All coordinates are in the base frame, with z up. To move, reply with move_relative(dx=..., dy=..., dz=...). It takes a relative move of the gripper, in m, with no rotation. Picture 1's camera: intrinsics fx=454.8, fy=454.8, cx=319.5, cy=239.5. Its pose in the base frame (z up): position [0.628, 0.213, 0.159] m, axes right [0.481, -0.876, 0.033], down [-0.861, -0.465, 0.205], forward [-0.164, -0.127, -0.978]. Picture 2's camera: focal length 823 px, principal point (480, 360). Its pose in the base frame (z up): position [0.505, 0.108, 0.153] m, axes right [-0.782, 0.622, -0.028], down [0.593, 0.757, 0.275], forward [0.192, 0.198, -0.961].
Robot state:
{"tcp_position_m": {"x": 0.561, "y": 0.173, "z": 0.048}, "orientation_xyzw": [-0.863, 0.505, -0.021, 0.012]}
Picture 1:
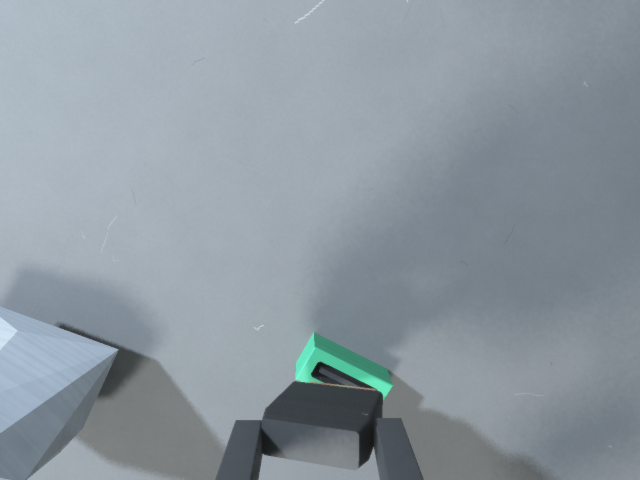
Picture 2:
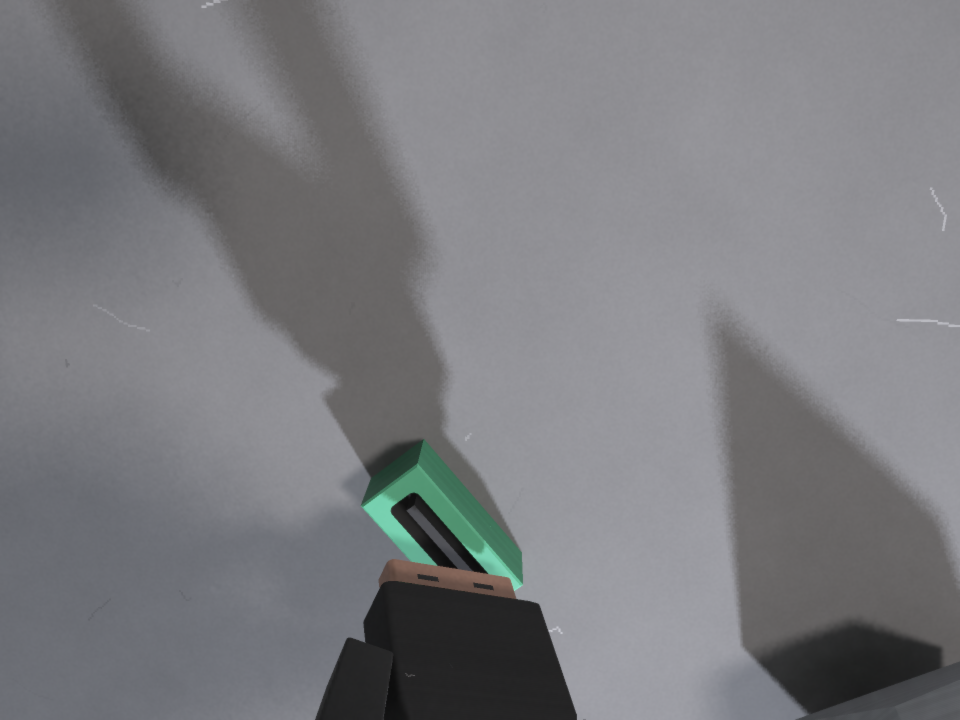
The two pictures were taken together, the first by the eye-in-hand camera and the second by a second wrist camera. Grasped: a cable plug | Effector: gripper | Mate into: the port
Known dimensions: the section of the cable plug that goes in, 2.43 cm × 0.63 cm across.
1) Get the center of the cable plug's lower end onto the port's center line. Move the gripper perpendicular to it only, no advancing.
move_relative(dx=0.000, dy=-0.002, dz=0.000)
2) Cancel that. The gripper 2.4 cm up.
move_relative(dx=0.000, dy=0.000, dz=0.024)
